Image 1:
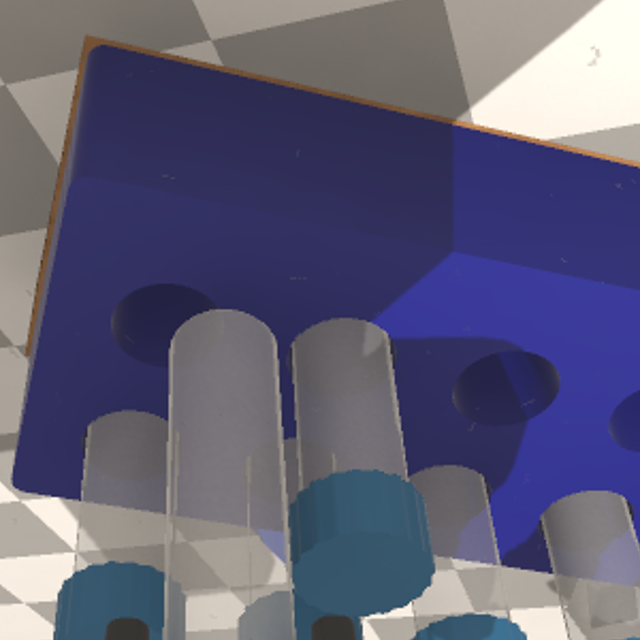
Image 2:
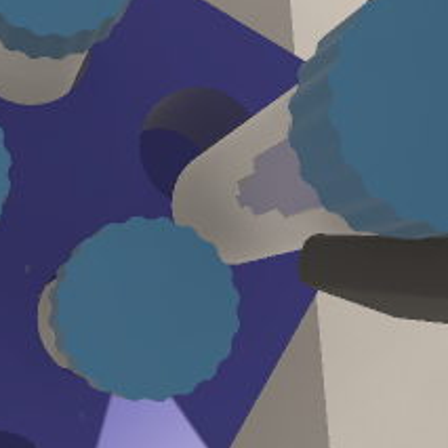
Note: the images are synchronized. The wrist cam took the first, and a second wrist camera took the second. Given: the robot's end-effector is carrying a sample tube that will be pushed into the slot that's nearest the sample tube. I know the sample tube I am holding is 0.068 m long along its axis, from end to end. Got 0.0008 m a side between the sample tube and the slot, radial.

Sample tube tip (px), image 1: (223, 345)
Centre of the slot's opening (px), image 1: (167, 326)
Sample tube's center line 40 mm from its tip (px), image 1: (228, 594)
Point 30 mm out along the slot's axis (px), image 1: (160, 492)
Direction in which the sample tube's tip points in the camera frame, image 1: [-0.03, -0.73, 0.69]
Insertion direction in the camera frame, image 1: [-0.02, -0.73, 0.69]
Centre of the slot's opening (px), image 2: (200, 147)
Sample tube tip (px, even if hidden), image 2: (227, 206)
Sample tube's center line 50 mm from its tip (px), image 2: (366, 142)
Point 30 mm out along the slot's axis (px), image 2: (258, 100)
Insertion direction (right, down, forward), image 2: [-0.06, 0.11, 0.99]
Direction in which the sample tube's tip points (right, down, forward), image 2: [-0.06, 0.10, 0.99]
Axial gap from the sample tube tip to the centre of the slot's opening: 8.0 mm
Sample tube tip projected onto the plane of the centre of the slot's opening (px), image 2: (213, 213)
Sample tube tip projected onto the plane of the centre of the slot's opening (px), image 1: (223, 305)
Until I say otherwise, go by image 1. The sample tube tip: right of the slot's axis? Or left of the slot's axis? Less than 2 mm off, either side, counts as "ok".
Right
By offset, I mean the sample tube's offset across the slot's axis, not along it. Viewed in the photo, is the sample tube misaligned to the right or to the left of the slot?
Right
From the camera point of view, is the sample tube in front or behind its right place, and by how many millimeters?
In front, 4.3 mm
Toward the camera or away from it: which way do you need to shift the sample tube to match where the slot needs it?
Away
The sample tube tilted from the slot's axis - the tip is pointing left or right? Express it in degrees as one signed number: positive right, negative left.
-1
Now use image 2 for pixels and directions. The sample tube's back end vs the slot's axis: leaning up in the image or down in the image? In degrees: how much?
Down, 1°
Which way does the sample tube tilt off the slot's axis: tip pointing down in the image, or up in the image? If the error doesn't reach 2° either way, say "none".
none
